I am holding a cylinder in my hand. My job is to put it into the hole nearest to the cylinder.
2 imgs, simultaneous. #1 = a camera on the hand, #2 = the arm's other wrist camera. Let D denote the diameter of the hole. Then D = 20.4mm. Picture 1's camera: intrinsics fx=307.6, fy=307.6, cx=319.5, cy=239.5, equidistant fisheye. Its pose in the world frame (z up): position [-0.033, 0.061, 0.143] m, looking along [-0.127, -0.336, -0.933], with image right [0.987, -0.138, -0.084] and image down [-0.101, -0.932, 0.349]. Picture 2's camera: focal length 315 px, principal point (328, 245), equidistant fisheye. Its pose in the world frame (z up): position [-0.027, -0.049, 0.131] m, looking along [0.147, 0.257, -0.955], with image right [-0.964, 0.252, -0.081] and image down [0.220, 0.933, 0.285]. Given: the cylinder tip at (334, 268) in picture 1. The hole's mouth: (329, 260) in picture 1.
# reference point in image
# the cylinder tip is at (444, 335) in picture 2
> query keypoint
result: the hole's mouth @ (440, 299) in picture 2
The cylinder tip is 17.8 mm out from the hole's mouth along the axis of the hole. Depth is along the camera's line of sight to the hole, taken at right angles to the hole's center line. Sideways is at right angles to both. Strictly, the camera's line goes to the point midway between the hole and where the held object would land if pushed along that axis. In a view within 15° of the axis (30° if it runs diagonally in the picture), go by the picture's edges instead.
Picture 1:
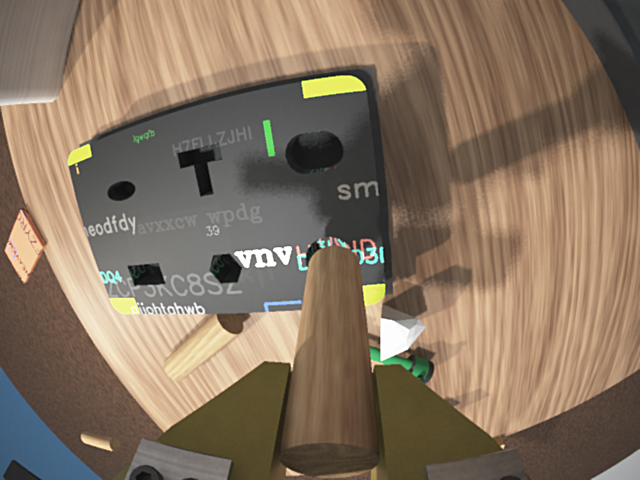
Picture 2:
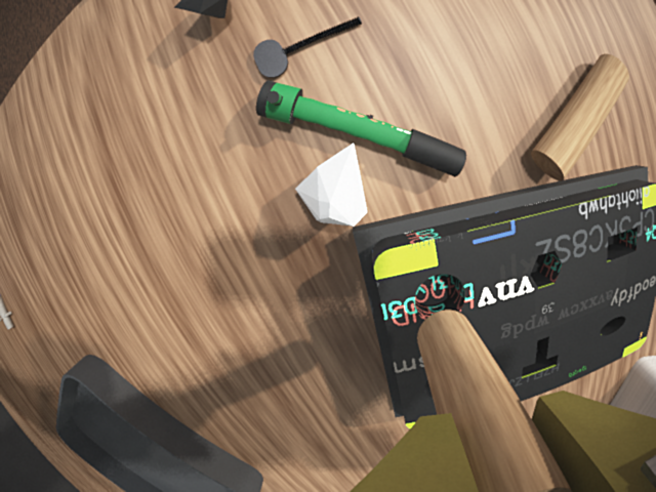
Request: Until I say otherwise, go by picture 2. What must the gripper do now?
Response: Swing the cylinder's tail end 6 degrees away from the camera, pivoting on its tip. Move the cylinder 5 mm right and 3 mm toward the camera. Then push it straight in.
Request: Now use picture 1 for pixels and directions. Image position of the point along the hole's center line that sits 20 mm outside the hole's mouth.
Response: (326, 282)
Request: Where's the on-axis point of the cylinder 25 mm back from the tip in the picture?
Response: (333, 313)
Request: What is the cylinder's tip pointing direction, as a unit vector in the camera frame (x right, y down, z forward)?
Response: [0.05, -0.44, 0.89]
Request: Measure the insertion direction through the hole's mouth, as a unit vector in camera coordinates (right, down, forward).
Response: [0.08, -0.35, 0.93]
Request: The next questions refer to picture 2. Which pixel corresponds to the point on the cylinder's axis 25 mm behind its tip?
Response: (463, 377)
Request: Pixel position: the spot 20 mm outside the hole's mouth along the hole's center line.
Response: (455, 325)
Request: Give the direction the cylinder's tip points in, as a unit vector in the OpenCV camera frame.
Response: [0.12, -0.19, 0.97]
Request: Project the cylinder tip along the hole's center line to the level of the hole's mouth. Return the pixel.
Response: (433, 310)
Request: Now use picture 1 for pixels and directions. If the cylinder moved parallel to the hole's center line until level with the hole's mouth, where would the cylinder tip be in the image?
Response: (336, 249)
